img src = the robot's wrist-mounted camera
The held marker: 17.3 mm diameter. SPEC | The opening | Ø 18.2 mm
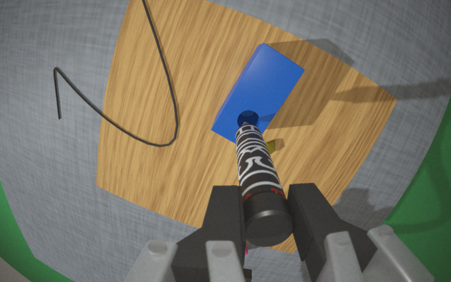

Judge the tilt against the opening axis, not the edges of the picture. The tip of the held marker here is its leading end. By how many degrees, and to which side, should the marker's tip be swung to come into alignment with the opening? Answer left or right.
3 degrees, right
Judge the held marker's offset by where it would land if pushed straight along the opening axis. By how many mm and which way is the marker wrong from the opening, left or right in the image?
3 mm left
